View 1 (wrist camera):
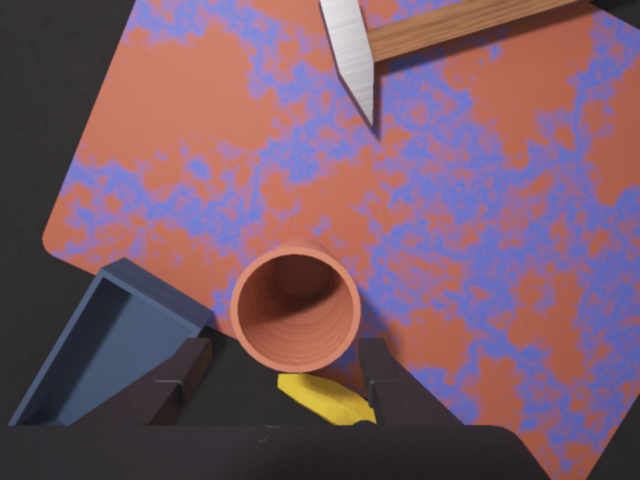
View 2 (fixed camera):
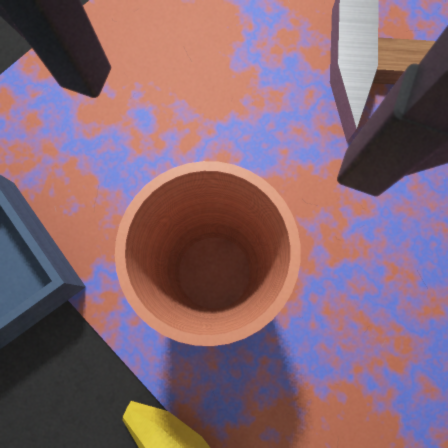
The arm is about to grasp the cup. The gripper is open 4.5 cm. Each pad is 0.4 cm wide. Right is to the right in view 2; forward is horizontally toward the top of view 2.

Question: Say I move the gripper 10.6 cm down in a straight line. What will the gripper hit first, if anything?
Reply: The cup
